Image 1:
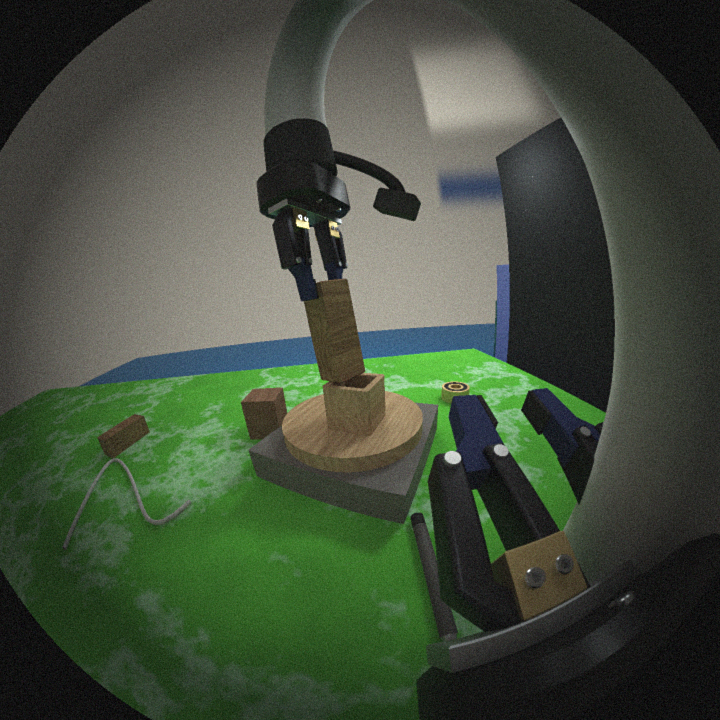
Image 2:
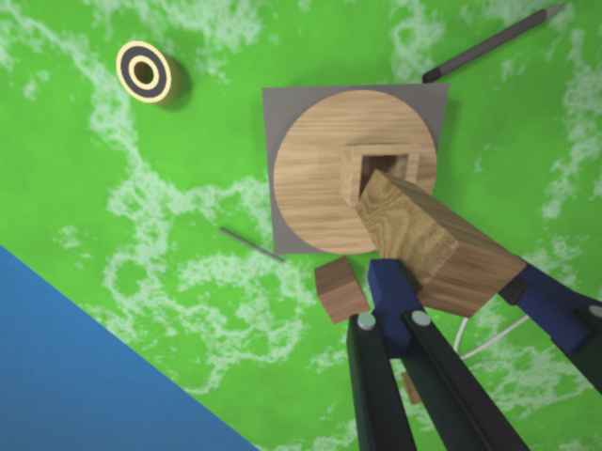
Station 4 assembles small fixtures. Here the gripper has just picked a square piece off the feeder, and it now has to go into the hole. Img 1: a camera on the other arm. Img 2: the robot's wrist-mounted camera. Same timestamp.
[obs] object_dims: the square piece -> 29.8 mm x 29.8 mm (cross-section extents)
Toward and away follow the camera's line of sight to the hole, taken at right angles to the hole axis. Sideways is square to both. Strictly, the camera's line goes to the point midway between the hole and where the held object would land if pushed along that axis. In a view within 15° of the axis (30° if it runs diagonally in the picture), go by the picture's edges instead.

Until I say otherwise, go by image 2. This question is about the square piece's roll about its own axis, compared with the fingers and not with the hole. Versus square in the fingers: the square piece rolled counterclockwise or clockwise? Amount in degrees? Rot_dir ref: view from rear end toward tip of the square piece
21 deg clockwise

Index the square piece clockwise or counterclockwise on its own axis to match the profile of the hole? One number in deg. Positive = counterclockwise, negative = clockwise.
21

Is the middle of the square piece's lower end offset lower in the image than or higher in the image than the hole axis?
Lower

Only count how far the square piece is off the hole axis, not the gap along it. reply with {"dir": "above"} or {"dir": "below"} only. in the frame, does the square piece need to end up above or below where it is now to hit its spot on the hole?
{"dir": "above"}

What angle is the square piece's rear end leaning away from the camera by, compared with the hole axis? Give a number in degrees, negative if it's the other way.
4

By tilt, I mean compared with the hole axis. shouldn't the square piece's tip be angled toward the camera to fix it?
no

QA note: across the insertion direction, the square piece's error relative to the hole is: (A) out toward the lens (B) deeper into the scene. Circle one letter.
B

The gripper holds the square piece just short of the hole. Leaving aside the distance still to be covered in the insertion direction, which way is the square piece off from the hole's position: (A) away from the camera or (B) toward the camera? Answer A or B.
A

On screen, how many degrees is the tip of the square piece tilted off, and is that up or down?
7°, up

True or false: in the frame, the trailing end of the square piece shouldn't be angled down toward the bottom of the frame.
True
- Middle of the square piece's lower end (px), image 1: (343, 376)
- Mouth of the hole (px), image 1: (354, 380)
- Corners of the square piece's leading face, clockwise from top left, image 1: (323, 380), (344, 371), (363, 372), (341, 382)
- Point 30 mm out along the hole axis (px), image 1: (352, 348)
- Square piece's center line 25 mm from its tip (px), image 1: (337, 350)
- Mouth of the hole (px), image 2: (383, 178)
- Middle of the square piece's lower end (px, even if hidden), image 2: (383, 195)
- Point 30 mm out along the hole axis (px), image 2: (403, 187)
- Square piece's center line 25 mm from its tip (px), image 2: (397, 211)
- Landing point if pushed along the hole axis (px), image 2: (381, 194)
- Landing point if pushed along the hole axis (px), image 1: (343, 379)

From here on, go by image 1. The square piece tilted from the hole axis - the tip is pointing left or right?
Right

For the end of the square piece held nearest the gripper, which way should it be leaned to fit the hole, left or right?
right
